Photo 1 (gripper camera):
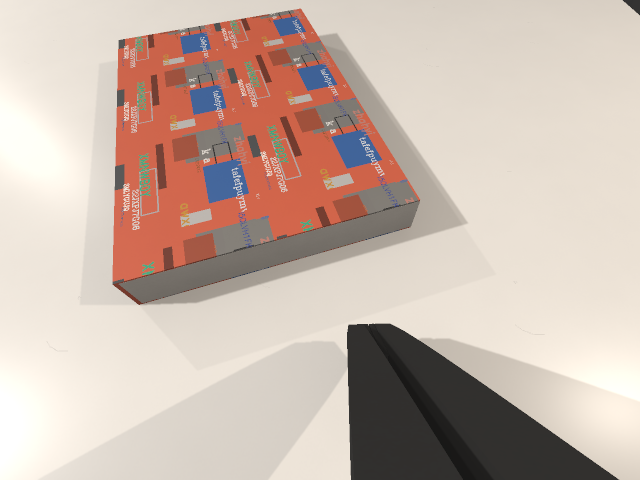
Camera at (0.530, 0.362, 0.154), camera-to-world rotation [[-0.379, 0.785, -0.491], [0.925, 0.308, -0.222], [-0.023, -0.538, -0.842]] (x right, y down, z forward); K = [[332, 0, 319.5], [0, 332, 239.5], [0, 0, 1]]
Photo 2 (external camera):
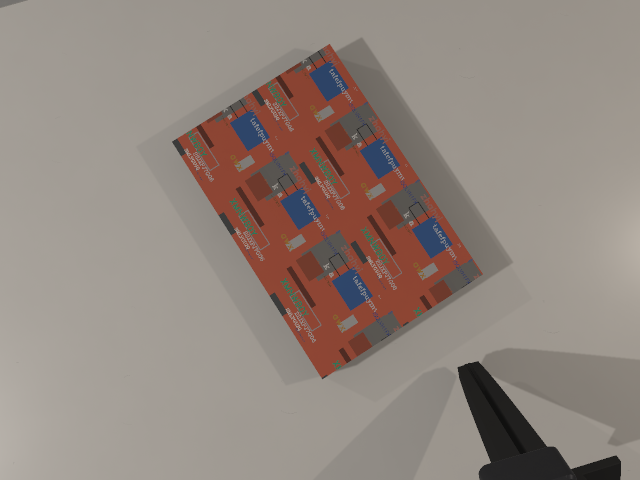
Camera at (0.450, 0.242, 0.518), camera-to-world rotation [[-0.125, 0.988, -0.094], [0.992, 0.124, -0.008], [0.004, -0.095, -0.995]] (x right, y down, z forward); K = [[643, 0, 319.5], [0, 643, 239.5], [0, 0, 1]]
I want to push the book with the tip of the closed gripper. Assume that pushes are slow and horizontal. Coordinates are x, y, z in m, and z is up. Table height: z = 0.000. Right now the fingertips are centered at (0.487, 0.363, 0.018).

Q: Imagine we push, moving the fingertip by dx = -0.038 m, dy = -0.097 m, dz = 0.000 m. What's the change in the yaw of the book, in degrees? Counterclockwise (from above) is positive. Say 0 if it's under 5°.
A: -13

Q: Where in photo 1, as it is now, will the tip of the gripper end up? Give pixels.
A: (214, 202)
